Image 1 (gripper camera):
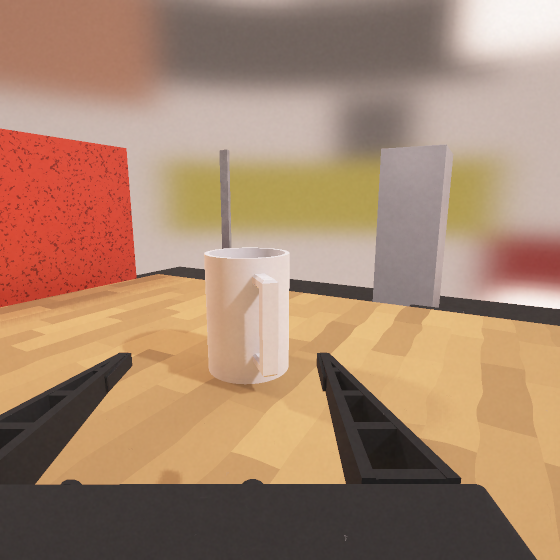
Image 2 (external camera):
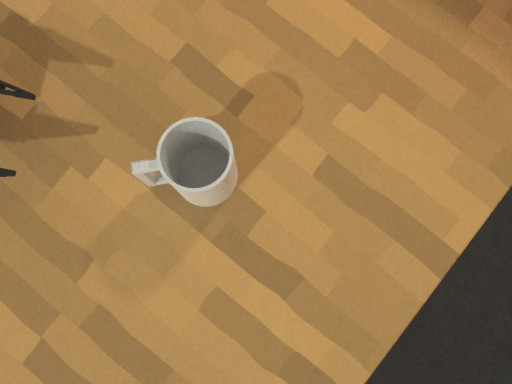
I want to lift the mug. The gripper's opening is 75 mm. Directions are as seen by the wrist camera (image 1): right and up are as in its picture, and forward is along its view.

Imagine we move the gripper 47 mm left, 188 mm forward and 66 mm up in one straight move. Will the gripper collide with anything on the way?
Yes

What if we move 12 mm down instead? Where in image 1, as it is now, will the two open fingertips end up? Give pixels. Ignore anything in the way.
(131, 389) and (316, 390)

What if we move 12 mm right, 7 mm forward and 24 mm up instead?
(167, 298) and (344, 298)
